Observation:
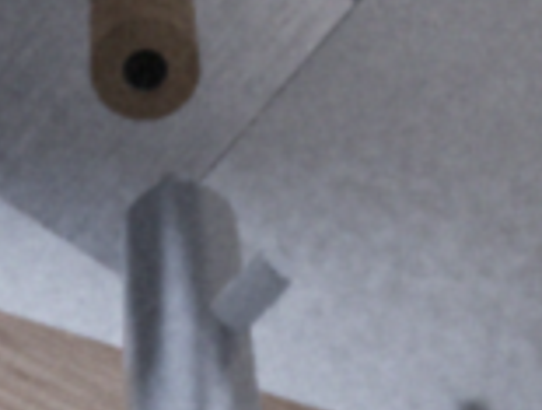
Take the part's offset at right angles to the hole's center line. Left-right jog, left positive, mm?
2.1 mm
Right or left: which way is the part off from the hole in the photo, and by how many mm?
Right, 2.1 mm
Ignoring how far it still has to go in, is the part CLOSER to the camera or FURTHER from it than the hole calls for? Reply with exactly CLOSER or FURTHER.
FURTHER
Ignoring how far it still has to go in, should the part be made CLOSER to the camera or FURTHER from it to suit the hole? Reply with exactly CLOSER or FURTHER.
CLOSER
